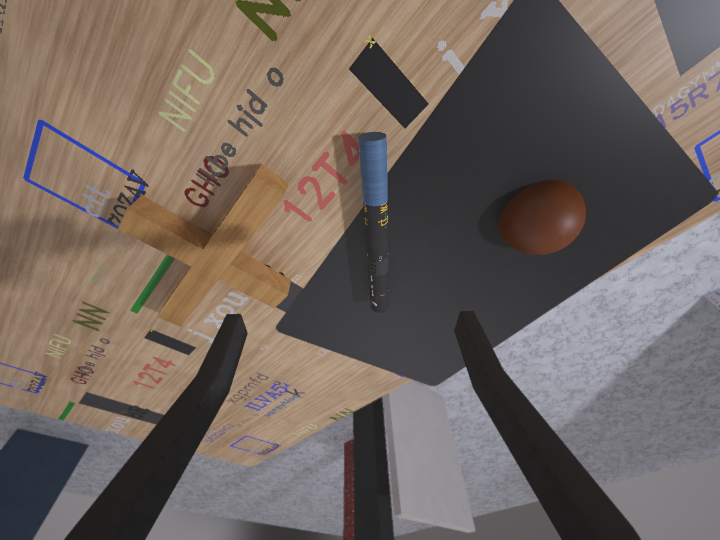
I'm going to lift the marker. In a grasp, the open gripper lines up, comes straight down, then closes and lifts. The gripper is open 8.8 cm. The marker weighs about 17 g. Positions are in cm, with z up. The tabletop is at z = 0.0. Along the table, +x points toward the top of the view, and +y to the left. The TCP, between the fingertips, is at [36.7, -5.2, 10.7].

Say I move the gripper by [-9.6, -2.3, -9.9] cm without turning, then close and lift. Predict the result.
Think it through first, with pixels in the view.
Open fingertips: [328, 306] and [430, 305]
Their height above the table: 0.8 cm
Way in: clear.
The fingers overlap it by 0.8 cm from their tips.
Width at the pads: 1.5 cm
Once gripped, the pads press on it about 5° from head-on.
Weight: about 17 g
Center of mass: [376, 237], 6.8 cm horizontally from the middle of where it's gripped
The pads can hold that.
Answer: It's held firmly, and lifts cleanly.

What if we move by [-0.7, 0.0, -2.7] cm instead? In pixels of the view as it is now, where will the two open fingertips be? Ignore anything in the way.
[262, 291] and [439, 289]

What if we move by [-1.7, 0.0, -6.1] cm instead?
[277, 264] and [424, 262]
